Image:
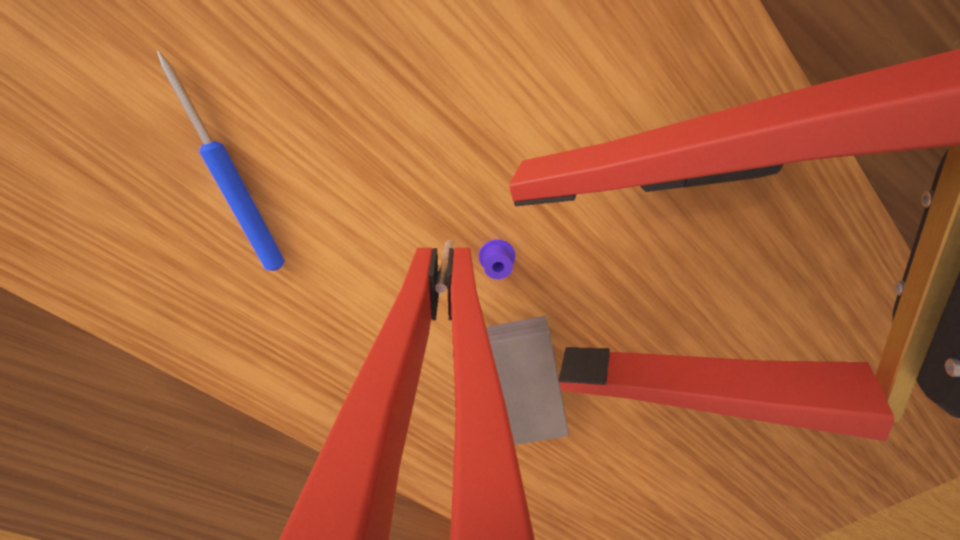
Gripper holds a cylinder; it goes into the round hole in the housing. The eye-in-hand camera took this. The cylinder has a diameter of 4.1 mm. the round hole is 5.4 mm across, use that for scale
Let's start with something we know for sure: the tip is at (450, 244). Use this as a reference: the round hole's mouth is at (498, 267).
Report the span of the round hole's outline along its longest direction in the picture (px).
12 px
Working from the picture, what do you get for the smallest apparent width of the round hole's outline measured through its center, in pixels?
10 px
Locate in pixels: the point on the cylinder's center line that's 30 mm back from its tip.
(442, 279)
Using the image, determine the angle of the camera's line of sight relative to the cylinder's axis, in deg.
27 degrees
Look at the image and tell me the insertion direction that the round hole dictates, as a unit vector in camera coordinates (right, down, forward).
[-0.02, -0.50, 0.86]
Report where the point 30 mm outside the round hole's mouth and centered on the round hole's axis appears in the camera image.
(502, 305)
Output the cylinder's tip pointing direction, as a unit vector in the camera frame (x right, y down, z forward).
[0.03, -0.49, 0.87]
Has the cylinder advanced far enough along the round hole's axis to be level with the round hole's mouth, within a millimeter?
Yes
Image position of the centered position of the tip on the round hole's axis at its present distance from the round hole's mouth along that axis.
(498, 267)
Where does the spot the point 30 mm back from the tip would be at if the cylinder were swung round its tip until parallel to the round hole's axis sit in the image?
(446, 280)
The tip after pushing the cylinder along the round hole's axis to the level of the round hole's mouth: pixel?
(450, 243)
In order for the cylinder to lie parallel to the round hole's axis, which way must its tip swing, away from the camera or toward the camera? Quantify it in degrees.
Toward, 1 degree
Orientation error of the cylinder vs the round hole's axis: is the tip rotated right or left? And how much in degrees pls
Right, 3 degrees
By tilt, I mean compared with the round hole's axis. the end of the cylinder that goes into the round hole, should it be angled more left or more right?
left
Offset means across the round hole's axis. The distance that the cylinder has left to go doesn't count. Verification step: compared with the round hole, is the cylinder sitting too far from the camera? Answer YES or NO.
NO
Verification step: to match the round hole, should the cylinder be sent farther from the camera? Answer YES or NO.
YES
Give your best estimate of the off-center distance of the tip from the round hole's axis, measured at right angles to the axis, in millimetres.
24.0 mm
